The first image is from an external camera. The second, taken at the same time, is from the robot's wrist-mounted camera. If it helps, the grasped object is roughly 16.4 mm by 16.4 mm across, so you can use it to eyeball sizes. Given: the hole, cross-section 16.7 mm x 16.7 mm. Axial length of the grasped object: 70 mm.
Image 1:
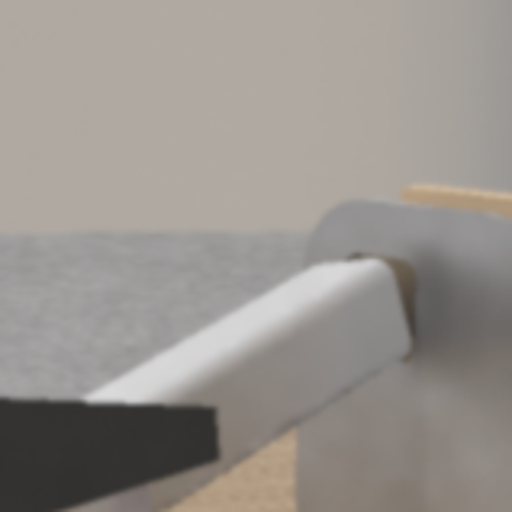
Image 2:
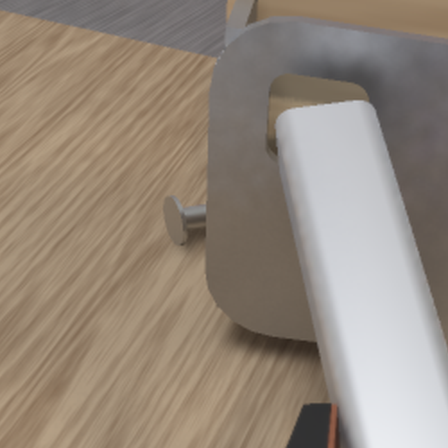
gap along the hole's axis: 6.4 mm
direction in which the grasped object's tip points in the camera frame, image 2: [-0.22, -0.82, 0.53]
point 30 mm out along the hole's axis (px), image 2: (301, 215)
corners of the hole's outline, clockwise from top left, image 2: (270, 70), (371, 85), (359, 176), (264, 163)
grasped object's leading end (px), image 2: (327, 143)
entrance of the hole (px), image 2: (316, 125)
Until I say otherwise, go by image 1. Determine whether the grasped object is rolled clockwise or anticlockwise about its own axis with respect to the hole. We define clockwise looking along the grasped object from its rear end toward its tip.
anticlockwise
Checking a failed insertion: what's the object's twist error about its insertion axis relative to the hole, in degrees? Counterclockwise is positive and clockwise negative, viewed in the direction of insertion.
9°
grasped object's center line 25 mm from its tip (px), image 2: (356, 255)
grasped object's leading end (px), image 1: (358, 312)
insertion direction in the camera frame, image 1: [0.66, -0.04, 0.75]
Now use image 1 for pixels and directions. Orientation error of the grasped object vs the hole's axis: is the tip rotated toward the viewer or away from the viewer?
away
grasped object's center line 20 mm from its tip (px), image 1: (289, 354)
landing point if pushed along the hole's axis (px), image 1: (388, 309)
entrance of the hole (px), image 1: (378, 308)
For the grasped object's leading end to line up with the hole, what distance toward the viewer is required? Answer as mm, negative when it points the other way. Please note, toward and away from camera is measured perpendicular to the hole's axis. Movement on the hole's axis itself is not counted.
-2.1
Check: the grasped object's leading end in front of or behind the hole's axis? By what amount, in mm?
2.1 mm in front
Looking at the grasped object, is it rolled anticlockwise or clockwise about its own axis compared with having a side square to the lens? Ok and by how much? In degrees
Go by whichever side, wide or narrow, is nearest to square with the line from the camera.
21° clockwise
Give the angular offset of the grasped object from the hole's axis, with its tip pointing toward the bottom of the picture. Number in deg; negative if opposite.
-16
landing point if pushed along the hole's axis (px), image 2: (329, 126)
